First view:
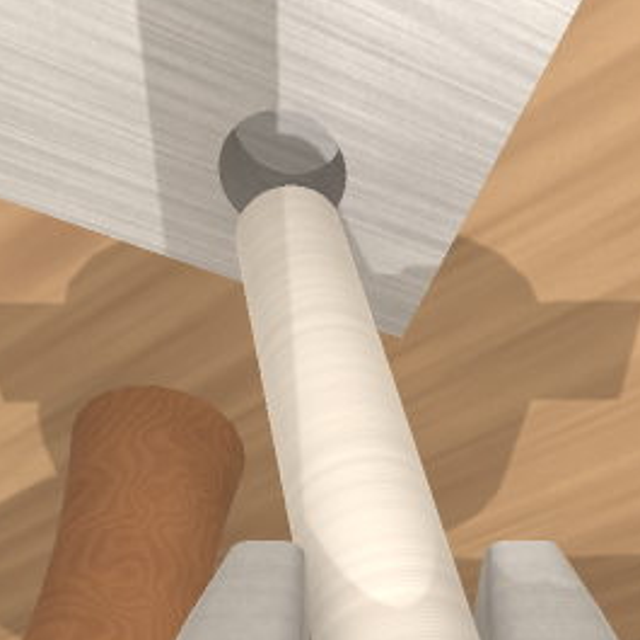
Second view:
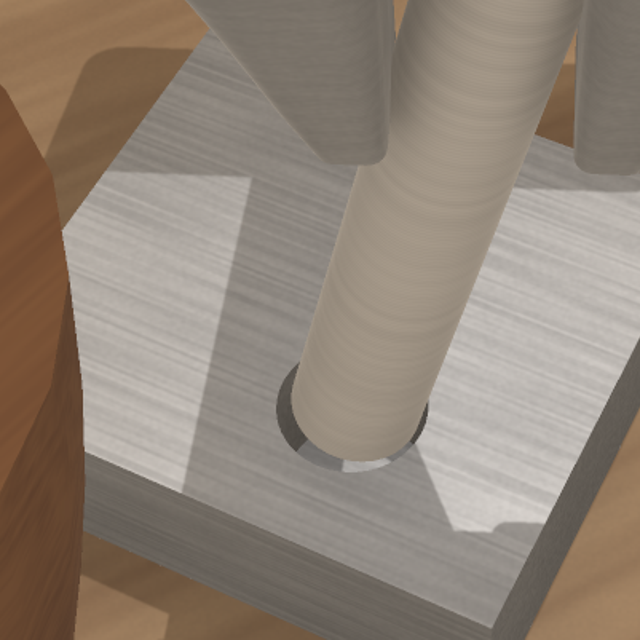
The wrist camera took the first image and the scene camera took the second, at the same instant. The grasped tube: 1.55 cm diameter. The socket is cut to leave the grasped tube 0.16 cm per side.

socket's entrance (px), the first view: (282, 174)
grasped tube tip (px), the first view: (289, 236)
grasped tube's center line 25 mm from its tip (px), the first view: (317, 345)
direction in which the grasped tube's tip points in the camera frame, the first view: [-0.20, -0.76, 0.62]
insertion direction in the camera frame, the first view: [0.00, -0.75, 0.66]
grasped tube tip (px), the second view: (356, 403)
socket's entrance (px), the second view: (352, 406)
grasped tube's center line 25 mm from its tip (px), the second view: (395, 290)
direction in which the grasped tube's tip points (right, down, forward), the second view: [-0.19, 0.58, 0.79]
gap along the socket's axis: 8.5 mm
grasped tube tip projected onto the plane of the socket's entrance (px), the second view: (358, 441)
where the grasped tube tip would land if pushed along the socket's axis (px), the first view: (292, 206)
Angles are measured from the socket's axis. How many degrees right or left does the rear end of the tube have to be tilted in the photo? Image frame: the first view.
12° left.
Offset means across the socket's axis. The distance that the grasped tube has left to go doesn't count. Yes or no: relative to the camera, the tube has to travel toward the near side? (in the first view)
Yes
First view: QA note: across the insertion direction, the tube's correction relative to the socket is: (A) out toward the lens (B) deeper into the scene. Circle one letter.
A
